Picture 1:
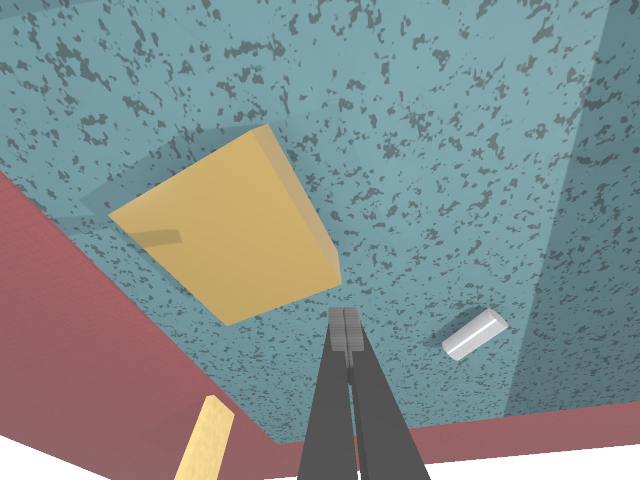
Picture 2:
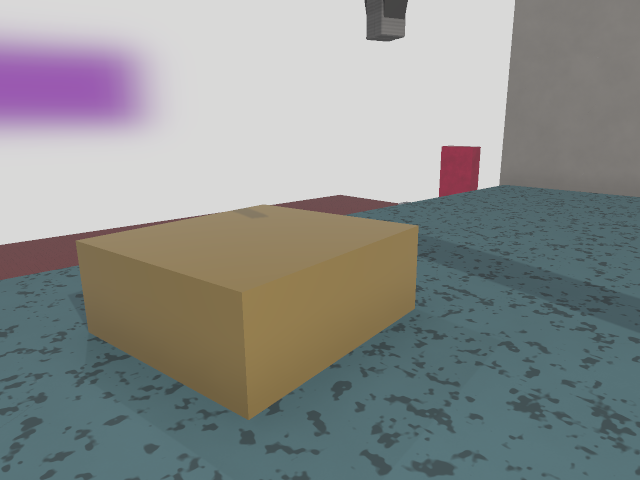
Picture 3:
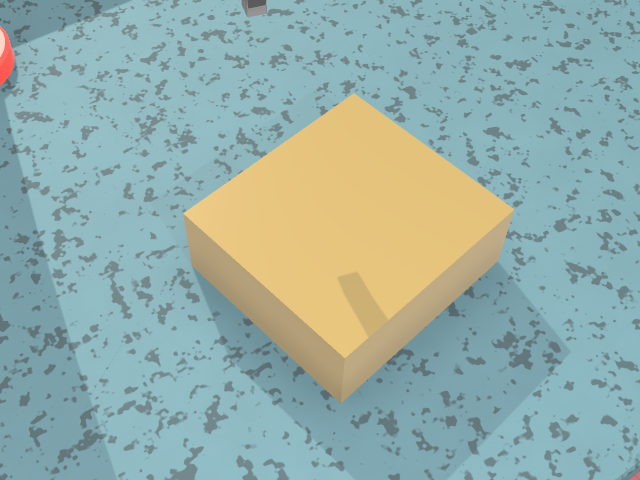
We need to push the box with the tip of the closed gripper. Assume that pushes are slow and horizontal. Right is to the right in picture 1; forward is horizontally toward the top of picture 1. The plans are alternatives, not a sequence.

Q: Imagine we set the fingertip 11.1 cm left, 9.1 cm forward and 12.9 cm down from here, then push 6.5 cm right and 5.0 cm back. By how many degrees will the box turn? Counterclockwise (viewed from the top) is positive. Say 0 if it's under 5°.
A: -19

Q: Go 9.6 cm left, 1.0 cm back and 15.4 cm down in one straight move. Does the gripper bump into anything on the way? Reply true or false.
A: true

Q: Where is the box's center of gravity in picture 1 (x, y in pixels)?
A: [244, 236]

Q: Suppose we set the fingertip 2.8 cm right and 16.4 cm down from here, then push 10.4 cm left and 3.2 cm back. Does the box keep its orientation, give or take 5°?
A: Yes.

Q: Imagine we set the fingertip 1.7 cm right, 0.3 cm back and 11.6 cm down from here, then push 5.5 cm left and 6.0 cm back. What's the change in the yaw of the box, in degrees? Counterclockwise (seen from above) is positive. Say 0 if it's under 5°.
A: -20

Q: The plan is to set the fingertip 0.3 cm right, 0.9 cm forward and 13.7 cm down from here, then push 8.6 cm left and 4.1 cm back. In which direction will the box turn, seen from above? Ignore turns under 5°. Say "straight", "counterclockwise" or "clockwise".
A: straight
